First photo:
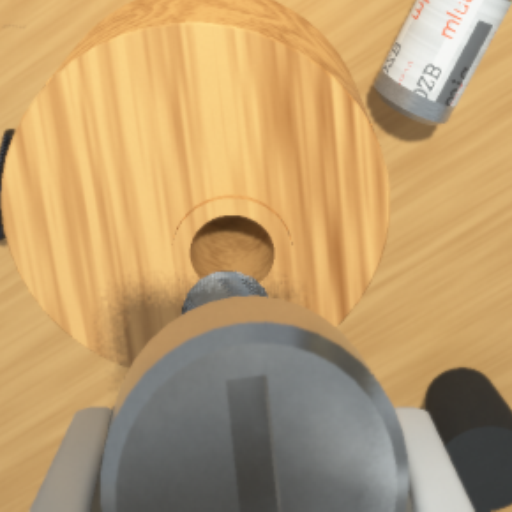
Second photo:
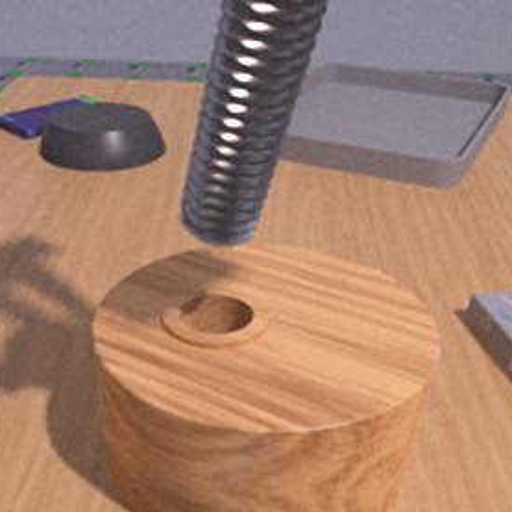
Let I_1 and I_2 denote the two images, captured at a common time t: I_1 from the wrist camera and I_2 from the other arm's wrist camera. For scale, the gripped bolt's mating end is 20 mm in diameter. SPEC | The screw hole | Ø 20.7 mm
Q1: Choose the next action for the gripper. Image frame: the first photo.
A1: Tilt the gripped bolt's tail end 3.6° to the left and 18.4° further from the camera, pivoting on its leading end. Shift the gripped bolt 1 mm to the right and 1 mm nearer to the camera. Then slide it straight in.
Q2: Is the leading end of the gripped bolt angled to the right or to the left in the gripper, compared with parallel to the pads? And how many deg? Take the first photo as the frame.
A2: left, 4.5°
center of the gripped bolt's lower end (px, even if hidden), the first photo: [226, 315]
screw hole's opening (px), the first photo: [232, 253]
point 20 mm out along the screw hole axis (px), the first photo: [230, 298]
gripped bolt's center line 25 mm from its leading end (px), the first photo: [233, 351]
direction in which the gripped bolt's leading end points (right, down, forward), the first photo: [-0.08, 0.07, 0.99]
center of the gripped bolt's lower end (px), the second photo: [217, 222]
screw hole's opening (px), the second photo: [216, 313]
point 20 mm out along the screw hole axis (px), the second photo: [217, 244]
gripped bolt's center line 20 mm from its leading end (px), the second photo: [235, 150]
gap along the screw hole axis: 25 mm
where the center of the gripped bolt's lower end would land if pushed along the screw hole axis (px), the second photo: [215, 311]
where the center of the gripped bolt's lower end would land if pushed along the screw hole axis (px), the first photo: [229, 256]
